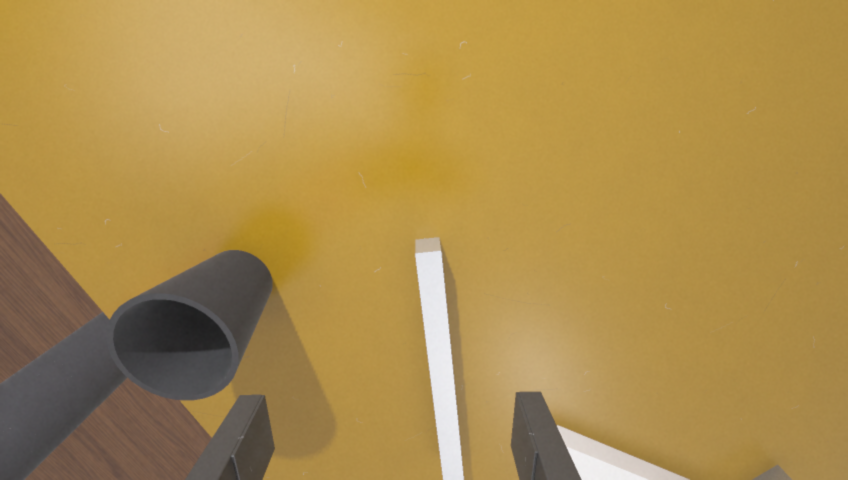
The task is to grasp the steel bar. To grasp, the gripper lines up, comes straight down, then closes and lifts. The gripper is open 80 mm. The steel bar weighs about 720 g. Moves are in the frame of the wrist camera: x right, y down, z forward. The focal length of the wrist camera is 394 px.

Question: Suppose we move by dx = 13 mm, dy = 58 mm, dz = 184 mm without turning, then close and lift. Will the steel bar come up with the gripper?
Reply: Yes.

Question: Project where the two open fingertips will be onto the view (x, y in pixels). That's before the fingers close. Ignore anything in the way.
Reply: (376, 388) and (477, 387)

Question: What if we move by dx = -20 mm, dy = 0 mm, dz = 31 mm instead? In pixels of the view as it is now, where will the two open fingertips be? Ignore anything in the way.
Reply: (251, 387) and (447, 384)

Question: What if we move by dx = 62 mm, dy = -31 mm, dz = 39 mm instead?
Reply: (451, 308) and (637, 306)

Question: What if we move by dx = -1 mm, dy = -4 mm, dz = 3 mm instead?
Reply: (270, 404) and (507, 401)
